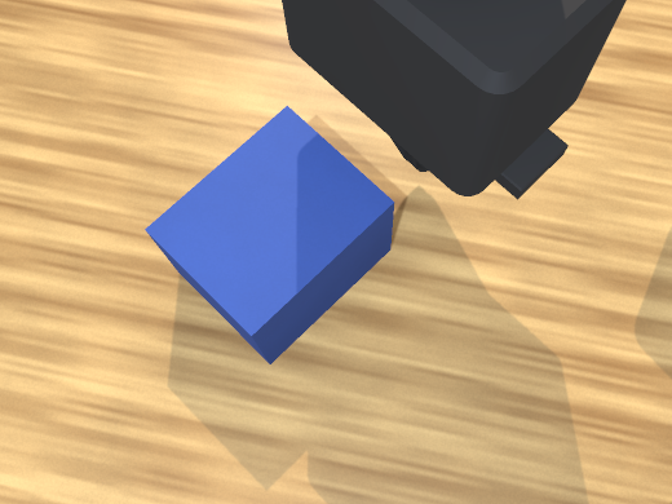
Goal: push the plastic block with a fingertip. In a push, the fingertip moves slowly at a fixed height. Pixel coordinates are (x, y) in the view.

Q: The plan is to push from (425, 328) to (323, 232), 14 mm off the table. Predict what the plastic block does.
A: It slides, and turns counterclockwise by about 20° (seen from above).
